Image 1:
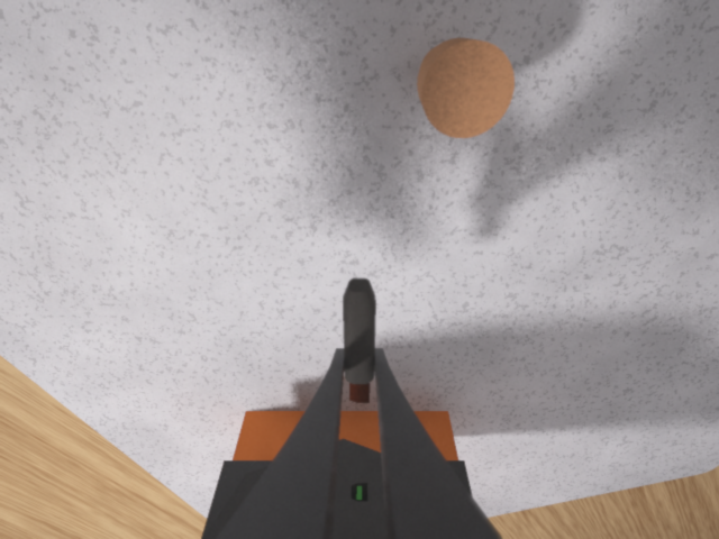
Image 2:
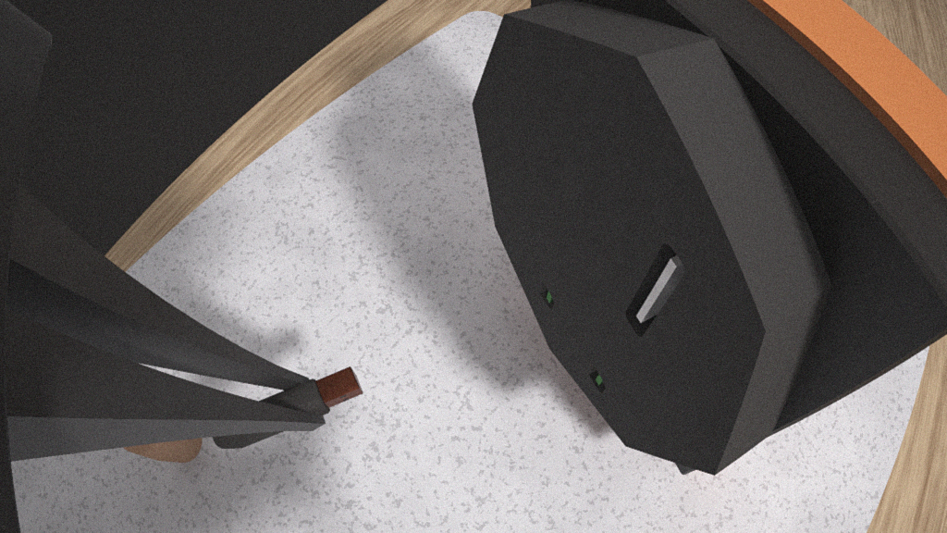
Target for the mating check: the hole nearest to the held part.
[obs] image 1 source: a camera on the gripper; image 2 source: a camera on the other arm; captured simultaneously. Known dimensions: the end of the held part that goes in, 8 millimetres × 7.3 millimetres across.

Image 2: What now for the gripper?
It's lined up and straight, so slide it straight in.
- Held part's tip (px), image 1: (359, 394)
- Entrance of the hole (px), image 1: (359, 491)
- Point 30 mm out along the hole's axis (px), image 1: (359, 453)
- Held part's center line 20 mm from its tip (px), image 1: (359, 355)
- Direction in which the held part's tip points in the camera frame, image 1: [0.00, 0.84, 0.55]
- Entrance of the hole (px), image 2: (547, 297)
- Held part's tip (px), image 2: (357, 380)
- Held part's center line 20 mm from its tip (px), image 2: (299, 404)
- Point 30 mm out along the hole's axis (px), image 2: (464, 334)
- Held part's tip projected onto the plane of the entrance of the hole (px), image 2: (547, 297)
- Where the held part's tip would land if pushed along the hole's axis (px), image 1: (359, 491)
